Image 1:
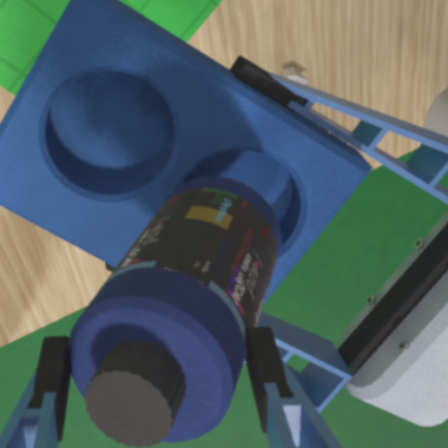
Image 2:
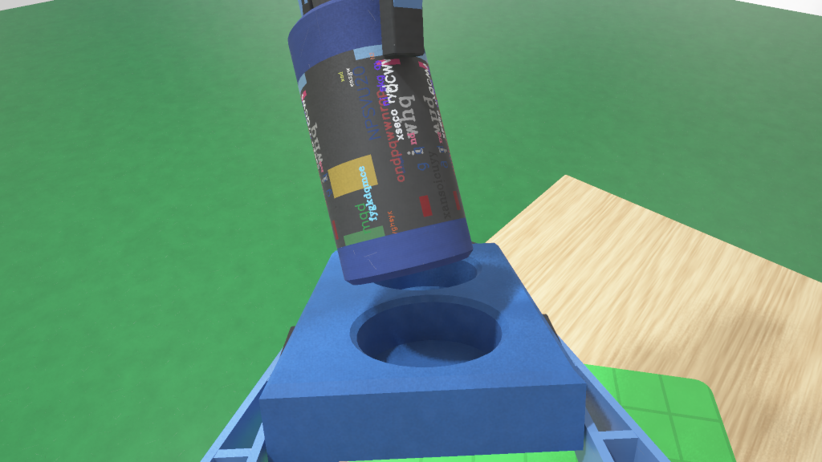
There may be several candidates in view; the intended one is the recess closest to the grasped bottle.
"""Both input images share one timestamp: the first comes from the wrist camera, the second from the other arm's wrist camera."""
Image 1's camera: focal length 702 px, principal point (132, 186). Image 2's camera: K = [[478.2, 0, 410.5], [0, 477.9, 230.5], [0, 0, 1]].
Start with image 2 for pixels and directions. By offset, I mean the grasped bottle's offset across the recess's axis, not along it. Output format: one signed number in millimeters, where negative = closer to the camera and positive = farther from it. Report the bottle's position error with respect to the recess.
7.2
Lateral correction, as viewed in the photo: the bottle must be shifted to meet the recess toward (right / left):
Right
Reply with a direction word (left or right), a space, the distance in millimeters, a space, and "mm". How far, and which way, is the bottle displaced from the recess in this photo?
left 4.8 mm
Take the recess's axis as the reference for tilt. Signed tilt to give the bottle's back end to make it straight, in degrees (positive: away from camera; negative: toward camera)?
-16°
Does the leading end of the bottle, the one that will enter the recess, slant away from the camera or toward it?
toward
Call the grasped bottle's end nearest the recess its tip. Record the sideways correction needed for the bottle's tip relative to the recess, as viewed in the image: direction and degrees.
Left, 11°
